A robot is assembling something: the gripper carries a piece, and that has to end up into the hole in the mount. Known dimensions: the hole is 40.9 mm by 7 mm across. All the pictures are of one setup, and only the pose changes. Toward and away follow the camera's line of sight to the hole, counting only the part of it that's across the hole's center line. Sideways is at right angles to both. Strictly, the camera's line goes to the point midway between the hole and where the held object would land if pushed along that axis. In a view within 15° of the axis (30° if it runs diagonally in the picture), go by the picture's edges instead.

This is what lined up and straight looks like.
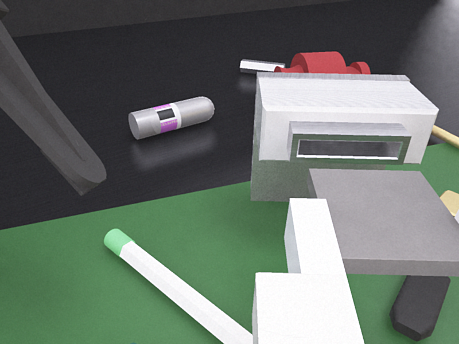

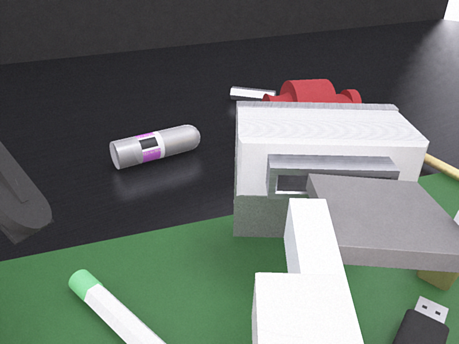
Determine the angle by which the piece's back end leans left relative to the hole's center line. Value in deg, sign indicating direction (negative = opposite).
-2.2
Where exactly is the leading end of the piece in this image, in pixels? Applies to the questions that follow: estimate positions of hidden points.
(360, 184)
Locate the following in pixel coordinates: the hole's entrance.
(332, 185)
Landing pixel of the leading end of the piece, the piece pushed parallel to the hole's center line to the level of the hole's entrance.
(359, 183)
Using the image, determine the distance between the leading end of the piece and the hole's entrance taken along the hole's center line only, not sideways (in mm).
1.0 mm

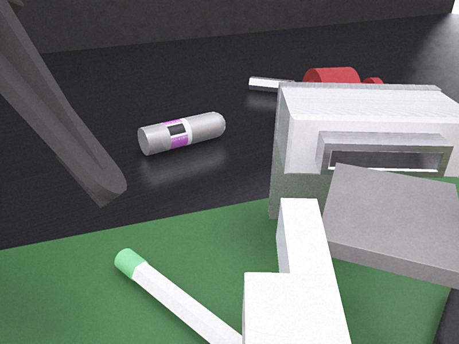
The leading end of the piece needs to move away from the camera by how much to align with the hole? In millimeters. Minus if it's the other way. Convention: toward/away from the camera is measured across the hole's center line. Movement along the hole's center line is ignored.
-2.4
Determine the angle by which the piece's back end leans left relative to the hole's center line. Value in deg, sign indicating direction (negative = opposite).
+16.4
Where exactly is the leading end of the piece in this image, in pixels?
(391, 179)
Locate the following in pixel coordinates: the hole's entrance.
(385, 161)
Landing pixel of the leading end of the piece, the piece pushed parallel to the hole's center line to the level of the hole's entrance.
(383, 168)
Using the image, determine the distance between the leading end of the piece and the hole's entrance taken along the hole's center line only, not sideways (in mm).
8.4 mm

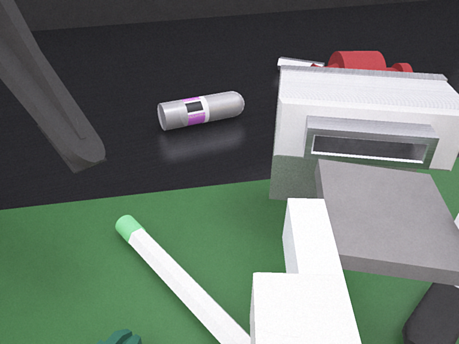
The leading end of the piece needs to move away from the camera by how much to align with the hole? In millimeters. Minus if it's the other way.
-3.7
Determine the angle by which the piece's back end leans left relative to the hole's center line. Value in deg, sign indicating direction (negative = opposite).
-0.5
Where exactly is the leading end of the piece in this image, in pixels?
(371, 172)
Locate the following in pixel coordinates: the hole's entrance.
(368, 148)
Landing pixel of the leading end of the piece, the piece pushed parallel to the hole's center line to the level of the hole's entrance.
(366, 158)
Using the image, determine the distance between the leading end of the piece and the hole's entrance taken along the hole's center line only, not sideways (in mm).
10.7 mm

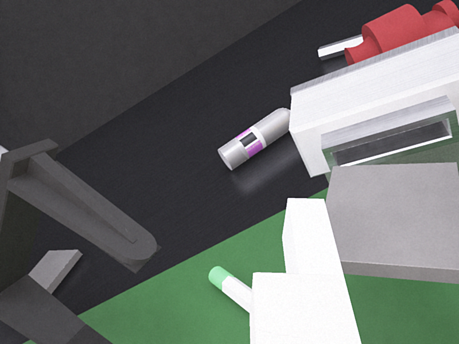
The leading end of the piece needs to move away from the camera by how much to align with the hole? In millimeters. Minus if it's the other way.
-2.7
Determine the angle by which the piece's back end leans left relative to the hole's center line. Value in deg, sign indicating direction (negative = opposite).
+10.1
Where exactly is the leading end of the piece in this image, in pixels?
(391, 170)
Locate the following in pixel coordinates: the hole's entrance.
(388, 145)
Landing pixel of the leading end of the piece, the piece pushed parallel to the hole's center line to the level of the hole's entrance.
(386, 152)
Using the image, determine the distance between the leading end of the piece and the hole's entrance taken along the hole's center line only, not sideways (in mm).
11.9 mm

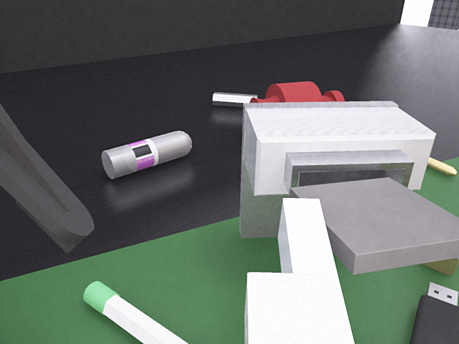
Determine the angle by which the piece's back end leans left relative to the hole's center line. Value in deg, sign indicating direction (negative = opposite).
-11.3
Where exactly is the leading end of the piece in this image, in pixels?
(339, 189)
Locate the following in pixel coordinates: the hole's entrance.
(351, 179)
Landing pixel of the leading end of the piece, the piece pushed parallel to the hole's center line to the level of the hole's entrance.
(334, 180)
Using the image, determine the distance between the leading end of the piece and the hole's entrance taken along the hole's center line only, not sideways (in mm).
6.7 mm

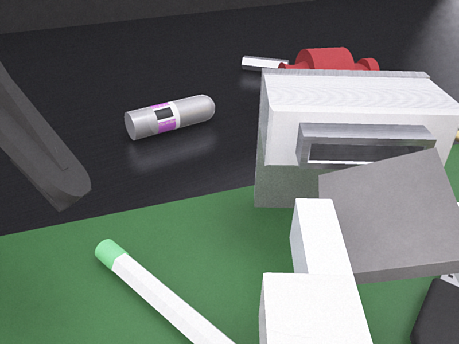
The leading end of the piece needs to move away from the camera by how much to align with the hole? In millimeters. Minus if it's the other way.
-3.4
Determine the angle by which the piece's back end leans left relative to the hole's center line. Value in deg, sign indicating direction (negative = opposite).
+11.8
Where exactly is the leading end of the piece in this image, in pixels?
(375, 167)
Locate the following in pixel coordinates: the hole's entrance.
(366, 154)
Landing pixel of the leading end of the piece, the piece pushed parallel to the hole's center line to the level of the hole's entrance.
(371, 160)
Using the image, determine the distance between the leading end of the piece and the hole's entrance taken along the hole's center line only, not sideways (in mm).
5.2 mm
